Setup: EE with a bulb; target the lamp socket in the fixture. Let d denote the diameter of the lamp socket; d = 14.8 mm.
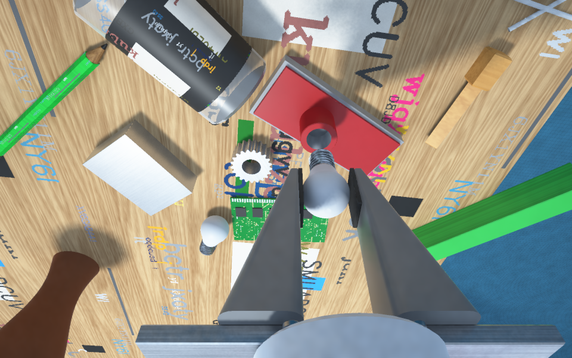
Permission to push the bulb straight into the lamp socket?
Yes. It's lined up and straight, so slide it straight in.
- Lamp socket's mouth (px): (318, 139)
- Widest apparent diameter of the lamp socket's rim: 25 px
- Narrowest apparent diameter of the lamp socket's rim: 21 px
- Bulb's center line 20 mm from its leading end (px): (324, 181)
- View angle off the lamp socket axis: 34°
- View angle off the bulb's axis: 36°
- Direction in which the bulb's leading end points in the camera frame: [0.00, -0.64, 0.76]
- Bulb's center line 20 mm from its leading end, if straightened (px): (324, 182)
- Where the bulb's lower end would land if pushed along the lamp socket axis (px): (318, 139)
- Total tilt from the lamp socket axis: 1°
